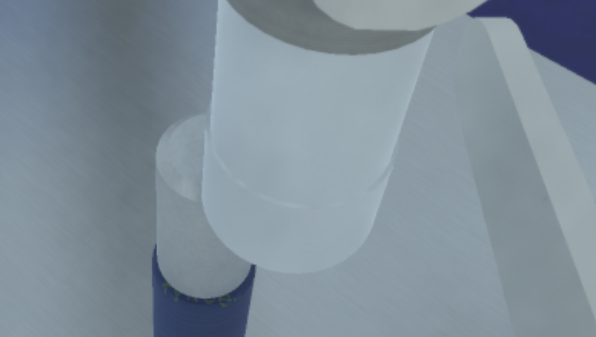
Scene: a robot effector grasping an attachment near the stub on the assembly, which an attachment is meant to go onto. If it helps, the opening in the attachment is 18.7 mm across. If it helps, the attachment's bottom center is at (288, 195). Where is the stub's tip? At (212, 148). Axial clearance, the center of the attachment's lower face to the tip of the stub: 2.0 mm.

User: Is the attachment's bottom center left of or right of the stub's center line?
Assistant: right

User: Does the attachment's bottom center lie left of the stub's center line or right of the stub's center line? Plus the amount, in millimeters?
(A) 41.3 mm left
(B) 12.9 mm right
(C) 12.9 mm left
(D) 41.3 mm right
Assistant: B

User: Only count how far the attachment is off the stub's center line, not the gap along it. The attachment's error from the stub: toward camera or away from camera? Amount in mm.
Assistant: Toward camera, 8.3 mm.

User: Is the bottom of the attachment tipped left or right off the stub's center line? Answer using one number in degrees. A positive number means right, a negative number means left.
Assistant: 0

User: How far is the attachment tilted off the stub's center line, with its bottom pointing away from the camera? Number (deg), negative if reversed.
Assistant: 0

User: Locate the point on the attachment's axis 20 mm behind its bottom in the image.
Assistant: (304, 113)

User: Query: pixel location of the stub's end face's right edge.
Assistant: (256, 154)

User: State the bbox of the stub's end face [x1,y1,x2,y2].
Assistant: [168, 114, 256, 185]

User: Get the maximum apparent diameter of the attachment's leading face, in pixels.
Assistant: 175

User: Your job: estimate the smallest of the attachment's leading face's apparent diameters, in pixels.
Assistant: 146

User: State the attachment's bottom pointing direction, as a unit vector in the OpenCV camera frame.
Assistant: [-0.05, 0.68, 0.73]

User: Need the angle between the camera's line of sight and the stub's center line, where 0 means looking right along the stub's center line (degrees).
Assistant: 36

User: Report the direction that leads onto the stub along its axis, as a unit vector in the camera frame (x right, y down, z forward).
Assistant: [-0.05, 0.68, 0.73]

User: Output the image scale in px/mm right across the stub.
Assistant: 6.1

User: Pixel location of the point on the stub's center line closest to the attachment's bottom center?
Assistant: (212, 140)

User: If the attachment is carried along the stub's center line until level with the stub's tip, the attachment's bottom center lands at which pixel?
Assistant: (286, 202)
